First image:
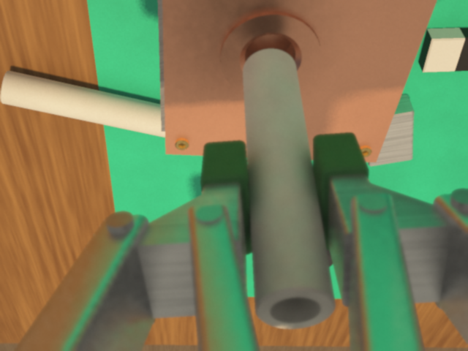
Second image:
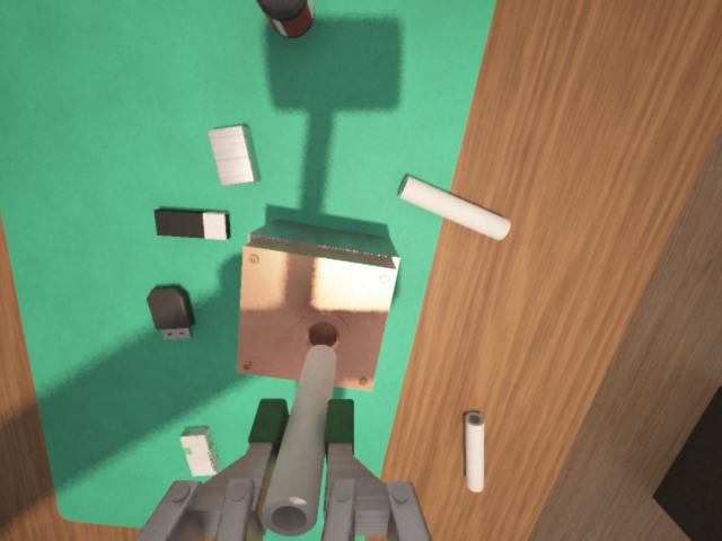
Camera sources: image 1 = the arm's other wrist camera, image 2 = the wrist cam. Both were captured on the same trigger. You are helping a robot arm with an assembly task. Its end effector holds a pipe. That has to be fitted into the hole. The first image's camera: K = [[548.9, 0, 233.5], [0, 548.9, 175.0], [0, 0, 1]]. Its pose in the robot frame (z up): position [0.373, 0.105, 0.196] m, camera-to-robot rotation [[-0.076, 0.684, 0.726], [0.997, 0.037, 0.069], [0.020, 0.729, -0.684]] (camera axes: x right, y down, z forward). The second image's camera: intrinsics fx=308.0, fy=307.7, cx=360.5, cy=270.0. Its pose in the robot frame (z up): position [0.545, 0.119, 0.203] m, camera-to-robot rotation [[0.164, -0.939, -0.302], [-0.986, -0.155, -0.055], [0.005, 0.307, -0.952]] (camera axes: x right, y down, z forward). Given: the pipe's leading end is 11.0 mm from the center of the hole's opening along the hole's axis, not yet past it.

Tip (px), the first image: [269, 71]
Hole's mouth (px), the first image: [270, 59]
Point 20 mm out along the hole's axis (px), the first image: [275, 105]
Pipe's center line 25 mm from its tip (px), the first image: [276, 135]
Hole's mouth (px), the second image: [322, 338]
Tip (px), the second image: [321, 357]
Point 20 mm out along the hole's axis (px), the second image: [317, 361]
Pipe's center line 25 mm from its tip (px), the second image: [314, 394]
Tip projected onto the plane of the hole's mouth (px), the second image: [324, 345]
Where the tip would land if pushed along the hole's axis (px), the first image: [266, 47]
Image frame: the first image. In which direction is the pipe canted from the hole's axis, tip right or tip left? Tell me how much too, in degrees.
0.0°
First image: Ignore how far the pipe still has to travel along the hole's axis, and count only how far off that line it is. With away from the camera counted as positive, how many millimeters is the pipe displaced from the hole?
-4.1 mm
